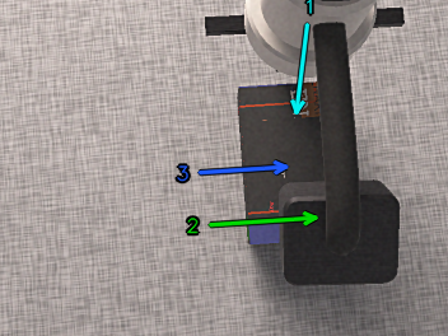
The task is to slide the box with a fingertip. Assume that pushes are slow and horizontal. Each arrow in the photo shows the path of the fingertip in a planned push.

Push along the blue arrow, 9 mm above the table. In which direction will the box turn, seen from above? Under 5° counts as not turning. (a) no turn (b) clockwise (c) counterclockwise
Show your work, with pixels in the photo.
The push goes from [200, 172] to [285, 166].
In the photo, it goes mostly right.
The center of mass is at [293, 163].
The push's line passes through the center of mass.
Pushing right, through the center of mass, slides it with almost no turn.
Answer: a
